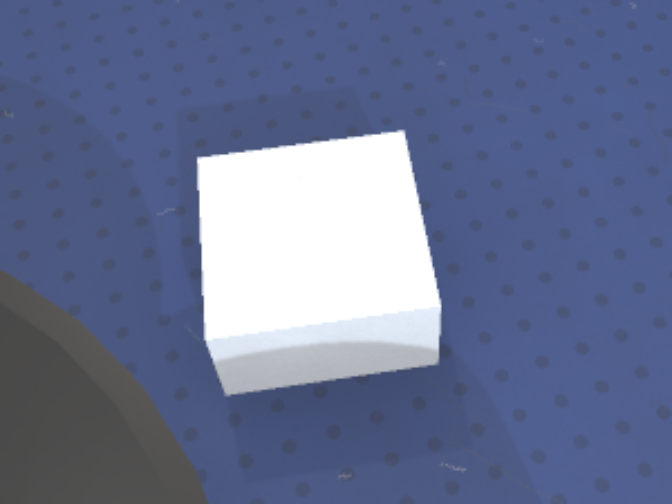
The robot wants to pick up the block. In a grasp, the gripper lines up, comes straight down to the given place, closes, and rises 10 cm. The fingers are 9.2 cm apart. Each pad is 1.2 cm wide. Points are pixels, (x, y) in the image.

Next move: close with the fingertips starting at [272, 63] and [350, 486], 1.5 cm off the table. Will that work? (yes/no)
yes
